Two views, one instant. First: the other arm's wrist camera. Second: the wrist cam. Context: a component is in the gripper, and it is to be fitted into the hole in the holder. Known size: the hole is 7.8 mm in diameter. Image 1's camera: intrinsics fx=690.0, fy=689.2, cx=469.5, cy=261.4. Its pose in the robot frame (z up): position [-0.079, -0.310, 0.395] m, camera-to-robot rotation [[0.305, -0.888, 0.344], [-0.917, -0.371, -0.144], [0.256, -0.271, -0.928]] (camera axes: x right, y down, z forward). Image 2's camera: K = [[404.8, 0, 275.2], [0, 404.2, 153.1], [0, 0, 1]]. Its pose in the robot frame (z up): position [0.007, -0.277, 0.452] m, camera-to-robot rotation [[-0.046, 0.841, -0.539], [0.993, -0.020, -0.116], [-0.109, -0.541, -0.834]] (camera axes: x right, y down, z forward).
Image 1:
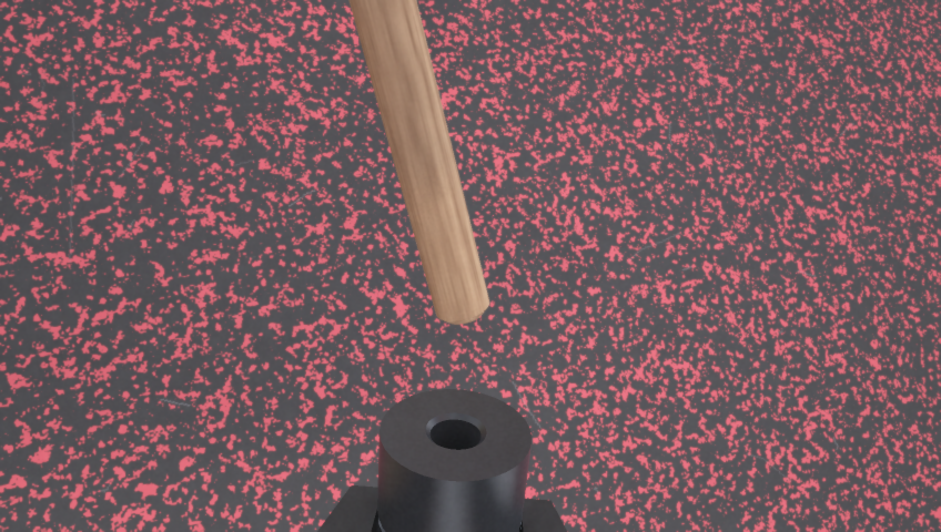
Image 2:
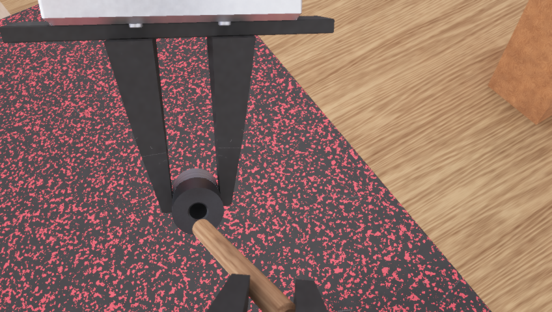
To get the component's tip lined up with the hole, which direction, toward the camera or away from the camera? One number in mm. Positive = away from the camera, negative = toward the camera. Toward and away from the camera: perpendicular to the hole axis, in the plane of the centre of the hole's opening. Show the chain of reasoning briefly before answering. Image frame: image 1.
Image 1: tip at (464, 315), hole at (456, 430)
Image 2: tip at (200, 226), hole at (198, 211)
Let g be the gap along the axis, d the offset away from image 1's camera, and s the offset to the right in image 1
s ≈ 0.0 mm
In image 1 it looks 15.4 mm out along the axis: 0.81 g + 0.58 d = 15.4
In image 2 it looks 6.0 mm out along the axis: 0.4 g + 0.92 d - 0.03 s = 6.0
Solving: g = 20.8 mm, d = -2.5 mm
Final answer: +2.5

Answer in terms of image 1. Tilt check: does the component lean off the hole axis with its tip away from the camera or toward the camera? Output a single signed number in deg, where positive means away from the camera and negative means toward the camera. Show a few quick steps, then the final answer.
If it were straight, the component would be seen about 64° from end-on
It's seen about 64° from end-on
Its back end leans 64 - 64 = 0°
Final answer: 0

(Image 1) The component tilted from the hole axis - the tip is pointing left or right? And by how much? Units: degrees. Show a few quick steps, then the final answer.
Tip at (464, 315)
30 mm back along its center line: (408, 98)
If it were straight, that would be at (481, 92)
The difference has a component of 72.9 px left
At about 8.3 px/mm, that's 72.9 / 8.3 = 8.8 mm
Its back end leans asin(8.8 / 30) = 17° that way, so its tip points right
Final answer: 17° right
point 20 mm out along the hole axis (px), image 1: (465, 311)
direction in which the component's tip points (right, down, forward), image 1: [0.22, 0.90, 0.37]
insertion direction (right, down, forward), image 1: [-0.07, 0.93, 0.37]
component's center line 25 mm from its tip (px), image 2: (225, 253)
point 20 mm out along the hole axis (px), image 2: (200, 231)
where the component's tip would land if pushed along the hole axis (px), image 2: (197, 206)
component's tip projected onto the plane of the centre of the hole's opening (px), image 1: (455, 440)
